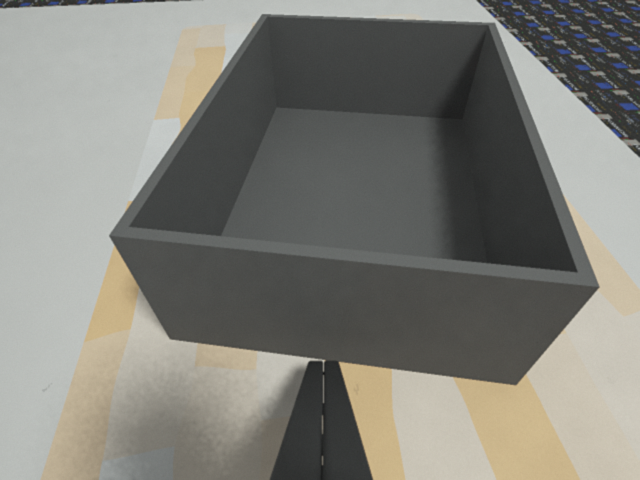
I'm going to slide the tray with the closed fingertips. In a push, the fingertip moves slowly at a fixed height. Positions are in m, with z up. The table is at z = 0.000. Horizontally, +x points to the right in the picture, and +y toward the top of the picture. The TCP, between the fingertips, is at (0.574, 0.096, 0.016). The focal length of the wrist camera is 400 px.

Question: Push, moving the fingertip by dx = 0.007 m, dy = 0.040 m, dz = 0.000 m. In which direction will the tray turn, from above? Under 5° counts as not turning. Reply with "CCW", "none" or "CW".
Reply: none

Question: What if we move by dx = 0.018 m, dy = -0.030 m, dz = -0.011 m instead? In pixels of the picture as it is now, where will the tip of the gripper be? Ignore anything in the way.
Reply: (386, 477)

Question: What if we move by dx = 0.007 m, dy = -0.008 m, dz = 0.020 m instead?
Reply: (348, 361)

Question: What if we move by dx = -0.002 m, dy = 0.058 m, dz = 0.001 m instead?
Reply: (316, 235)
